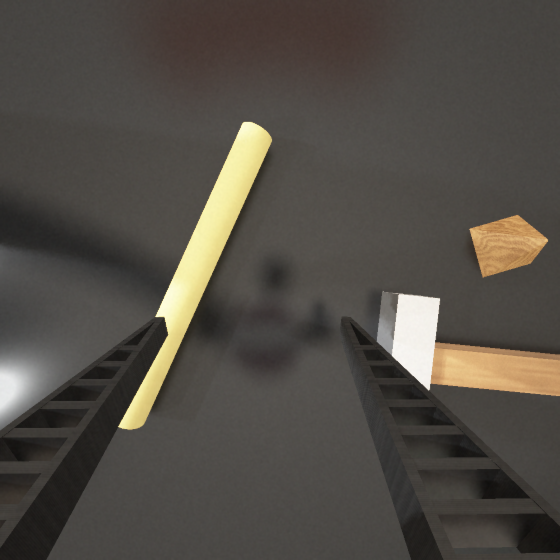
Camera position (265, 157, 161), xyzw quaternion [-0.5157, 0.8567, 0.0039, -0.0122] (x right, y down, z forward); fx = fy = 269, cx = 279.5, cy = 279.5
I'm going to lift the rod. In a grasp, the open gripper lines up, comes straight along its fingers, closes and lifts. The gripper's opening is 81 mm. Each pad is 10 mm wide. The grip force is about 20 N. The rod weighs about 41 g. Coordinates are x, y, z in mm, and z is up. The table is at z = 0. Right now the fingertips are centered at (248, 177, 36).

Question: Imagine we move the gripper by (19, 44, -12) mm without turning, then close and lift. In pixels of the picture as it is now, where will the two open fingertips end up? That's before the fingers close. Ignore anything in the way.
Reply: (81, 329) and (241, 329)

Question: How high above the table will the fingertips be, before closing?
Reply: 23 mm

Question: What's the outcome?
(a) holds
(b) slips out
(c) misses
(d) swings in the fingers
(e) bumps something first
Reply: c

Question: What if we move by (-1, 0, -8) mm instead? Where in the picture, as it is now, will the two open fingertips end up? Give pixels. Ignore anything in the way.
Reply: (174, 324) and (337, 324)

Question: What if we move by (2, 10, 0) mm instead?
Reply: (146, 332) and (320, 332)
